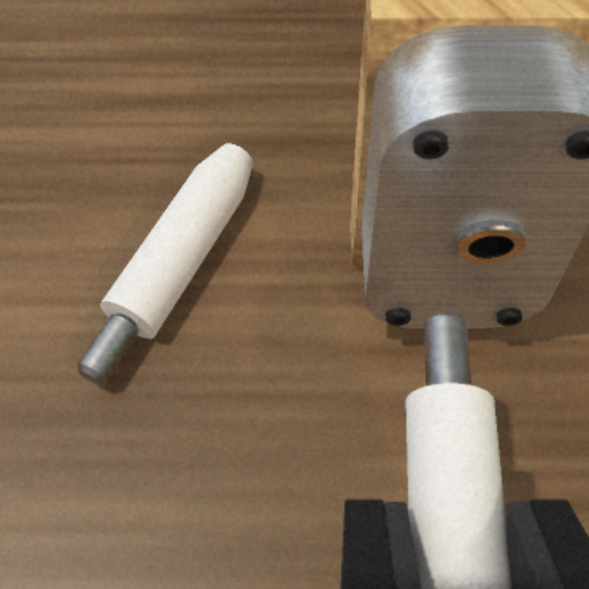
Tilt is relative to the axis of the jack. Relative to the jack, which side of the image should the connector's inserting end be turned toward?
Left
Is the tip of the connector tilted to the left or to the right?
The tip is tilted to the right.
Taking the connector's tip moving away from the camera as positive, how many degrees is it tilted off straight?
2°
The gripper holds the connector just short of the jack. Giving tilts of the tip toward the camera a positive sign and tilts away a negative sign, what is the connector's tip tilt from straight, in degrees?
-2°
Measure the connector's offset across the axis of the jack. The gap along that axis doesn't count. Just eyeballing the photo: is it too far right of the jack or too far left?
It's too far left.
